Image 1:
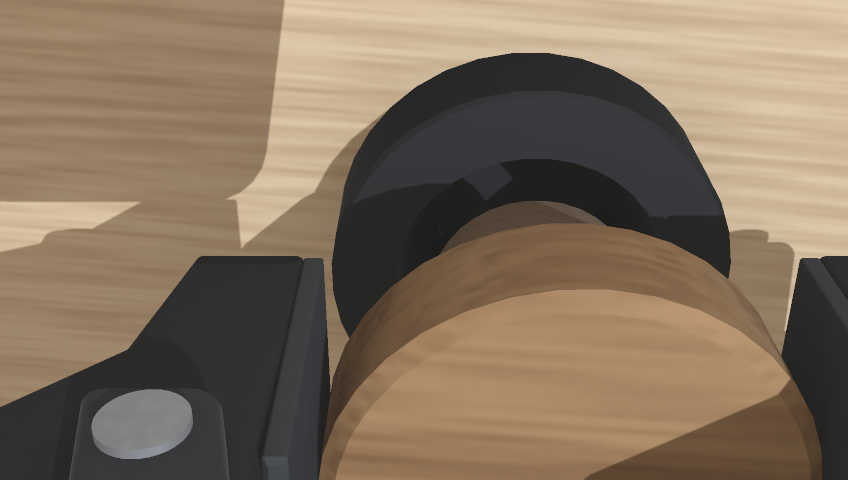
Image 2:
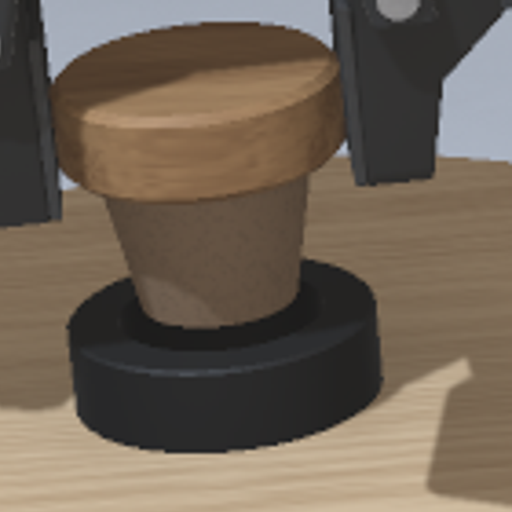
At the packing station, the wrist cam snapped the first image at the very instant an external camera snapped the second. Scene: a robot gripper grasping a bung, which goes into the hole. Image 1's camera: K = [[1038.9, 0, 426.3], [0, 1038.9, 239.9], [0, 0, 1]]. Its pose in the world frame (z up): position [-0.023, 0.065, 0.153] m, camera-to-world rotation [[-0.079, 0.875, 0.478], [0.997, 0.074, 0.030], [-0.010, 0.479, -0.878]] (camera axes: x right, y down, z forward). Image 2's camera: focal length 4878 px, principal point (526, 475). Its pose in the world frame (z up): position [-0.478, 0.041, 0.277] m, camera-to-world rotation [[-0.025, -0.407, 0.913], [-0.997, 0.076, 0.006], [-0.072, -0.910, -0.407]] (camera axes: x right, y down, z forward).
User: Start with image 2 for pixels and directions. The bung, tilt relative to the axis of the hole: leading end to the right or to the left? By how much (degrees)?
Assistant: right, 1°
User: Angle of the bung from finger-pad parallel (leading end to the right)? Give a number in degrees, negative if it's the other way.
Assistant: 0
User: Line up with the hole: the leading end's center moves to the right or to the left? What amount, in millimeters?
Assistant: 0.0 mm
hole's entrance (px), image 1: (530, 280)
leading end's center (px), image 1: (531, 292)
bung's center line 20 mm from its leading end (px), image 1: (557, 444)
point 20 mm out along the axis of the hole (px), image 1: (553, 428)
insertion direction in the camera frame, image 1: [0.01, -0.48, 0.88]
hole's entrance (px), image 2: (221, 311)
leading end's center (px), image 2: (219, 296)
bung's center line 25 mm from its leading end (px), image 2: (195, 83)
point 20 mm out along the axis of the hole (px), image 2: (203, 141)
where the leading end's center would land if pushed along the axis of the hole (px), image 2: (221, 310)
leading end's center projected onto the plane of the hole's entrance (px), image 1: (530, 281)
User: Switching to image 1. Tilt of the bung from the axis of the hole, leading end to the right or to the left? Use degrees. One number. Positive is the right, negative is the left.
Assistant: -1
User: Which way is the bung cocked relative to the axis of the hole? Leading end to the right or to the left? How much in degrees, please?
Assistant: left, 1°
